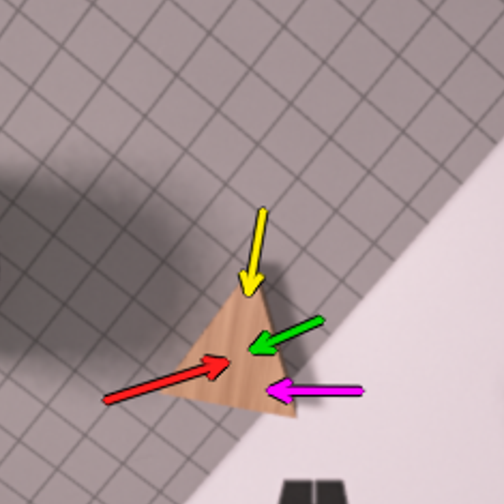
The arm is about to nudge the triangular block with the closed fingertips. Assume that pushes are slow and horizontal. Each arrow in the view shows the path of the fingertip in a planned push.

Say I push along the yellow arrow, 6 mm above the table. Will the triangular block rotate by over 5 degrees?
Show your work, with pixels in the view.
The push goes from [263, 211] to [248, 292].
In the view, it goes mostly down.
The center of mass is at [237, 355].
The push's line passes through the center of mass.
Pushing down, through the center of mass, slides it with almost no turn.
Answer: No
